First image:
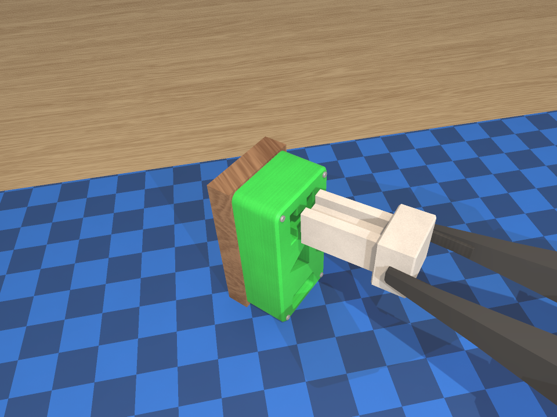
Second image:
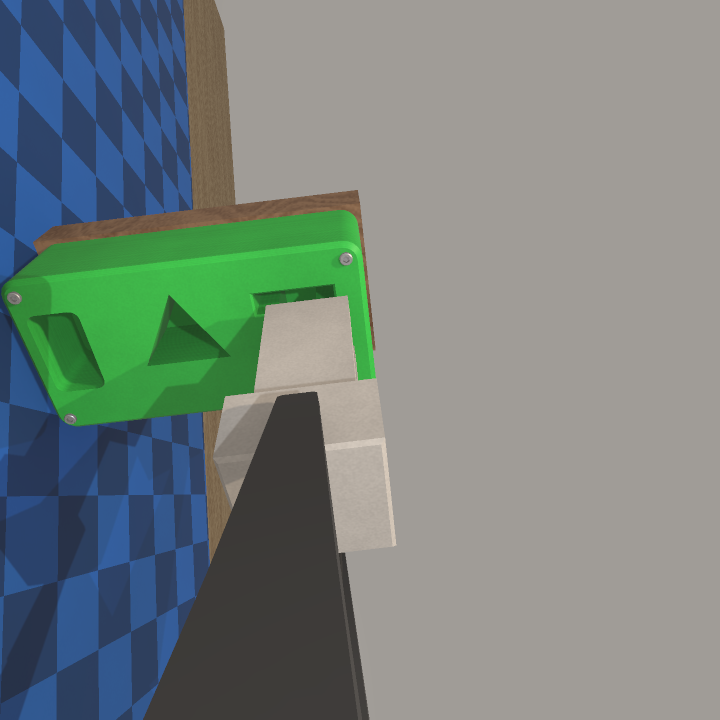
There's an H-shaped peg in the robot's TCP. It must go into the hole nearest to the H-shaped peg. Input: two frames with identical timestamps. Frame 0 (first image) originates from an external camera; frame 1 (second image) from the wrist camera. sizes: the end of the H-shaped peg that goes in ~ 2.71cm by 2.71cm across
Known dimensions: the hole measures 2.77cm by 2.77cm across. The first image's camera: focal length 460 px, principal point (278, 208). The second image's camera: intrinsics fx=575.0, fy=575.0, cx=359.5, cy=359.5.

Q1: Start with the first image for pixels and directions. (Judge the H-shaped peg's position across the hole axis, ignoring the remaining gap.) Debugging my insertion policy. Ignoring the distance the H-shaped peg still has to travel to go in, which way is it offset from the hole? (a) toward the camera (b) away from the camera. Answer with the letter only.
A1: a
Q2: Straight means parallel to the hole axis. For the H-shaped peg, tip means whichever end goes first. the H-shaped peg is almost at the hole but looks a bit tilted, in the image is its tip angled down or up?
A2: its tip is angled down.
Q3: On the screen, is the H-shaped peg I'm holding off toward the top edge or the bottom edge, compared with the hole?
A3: top
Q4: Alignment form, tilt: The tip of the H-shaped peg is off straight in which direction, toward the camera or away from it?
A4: The tip is off straight by 2° toward the camera.
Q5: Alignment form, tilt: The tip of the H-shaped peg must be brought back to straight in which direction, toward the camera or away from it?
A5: The tip must be brought back 2° away from the camera.
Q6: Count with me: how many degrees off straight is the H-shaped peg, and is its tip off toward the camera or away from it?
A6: 2 degrees, toward the camera.
